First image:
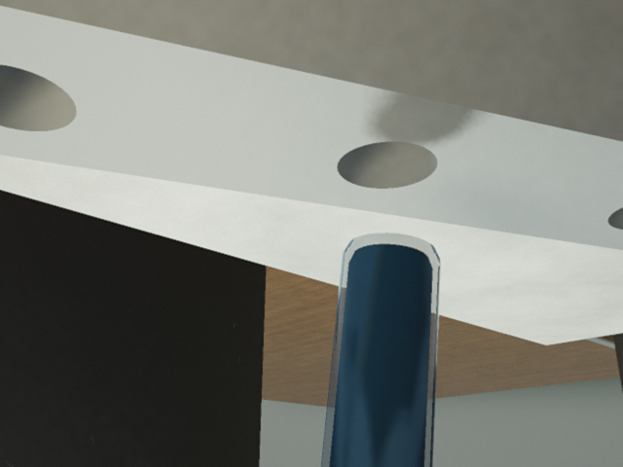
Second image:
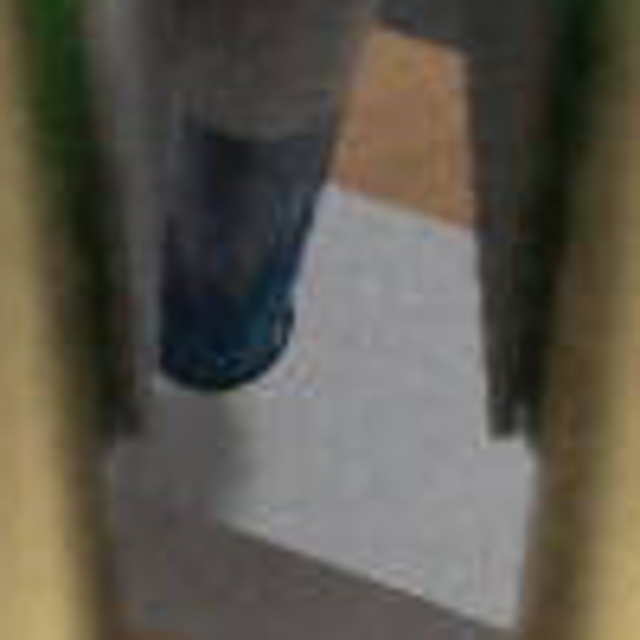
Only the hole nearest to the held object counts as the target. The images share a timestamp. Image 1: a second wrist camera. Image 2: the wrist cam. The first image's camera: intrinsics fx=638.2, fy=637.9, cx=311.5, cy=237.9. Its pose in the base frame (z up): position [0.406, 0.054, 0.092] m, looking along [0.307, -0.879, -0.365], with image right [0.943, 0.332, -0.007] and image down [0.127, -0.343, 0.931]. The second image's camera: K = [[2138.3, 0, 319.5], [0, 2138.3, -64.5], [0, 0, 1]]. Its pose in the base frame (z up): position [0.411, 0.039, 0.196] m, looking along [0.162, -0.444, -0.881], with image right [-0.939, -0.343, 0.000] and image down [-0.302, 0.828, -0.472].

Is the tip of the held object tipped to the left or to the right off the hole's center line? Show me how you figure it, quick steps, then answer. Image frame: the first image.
Tip at [391, 249]
10 mm back along its center line: [384, 355]
If it were straight, that would be at [396, 356]
The difference has a component of 11.7 px to the left
At about 11.44 px/mm, that's 11.7 / 11.44 = 1.0 mm
Its tail end leans asin(1.0 / 10) = 6° that way, so its tip points to the right
Answer: right
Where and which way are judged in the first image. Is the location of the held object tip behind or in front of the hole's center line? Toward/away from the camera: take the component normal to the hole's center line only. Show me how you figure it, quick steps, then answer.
The first image: tip at [391, 249], hole at [386, 166]
The second image: tip at [210, 312], hole at [214, 314]
Let g be the gap along the axis, d the offset away from the first image's camera, and s the offset to the right in the first image
s ≈ 0.1 mm
In the first image it looks 7.7 mm out along the axis: 0.89 g + 0.46 d = 7.7
In the second image it looks 0.2 mm out along the axis: 0.31 g + 0.95 d + 0.04 s = 0.2
Solving: g = 10.3 mm, d = -3.1 mm
Answer: in front
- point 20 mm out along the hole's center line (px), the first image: [394, 357]
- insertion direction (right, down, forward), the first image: [0.01, -0.93, 0.37]
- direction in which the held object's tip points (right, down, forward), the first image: [0.11, -0.92, 0.36]
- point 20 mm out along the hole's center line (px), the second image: [199, 204]
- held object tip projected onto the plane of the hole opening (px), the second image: [217, 363]
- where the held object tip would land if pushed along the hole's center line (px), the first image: [387, 151]
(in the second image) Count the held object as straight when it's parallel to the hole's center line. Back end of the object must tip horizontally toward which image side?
Left
